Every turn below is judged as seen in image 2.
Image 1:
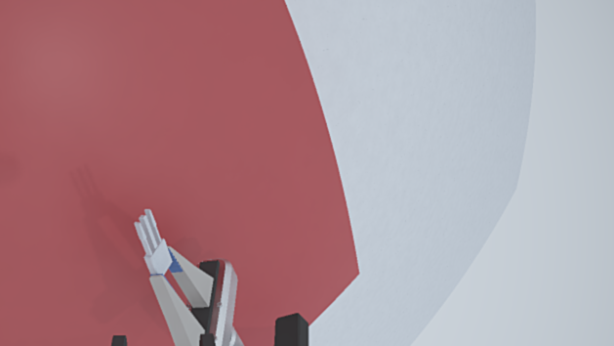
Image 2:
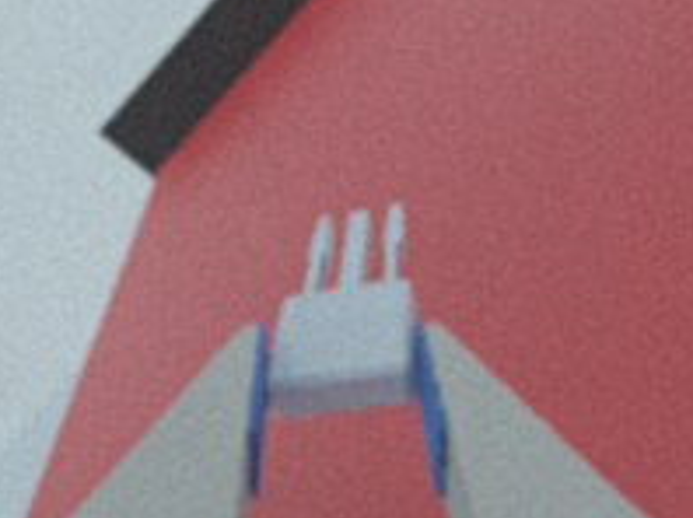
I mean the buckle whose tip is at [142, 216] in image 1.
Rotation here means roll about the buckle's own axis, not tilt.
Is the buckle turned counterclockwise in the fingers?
Yes
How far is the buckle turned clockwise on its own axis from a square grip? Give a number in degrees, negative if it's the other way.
-14.0
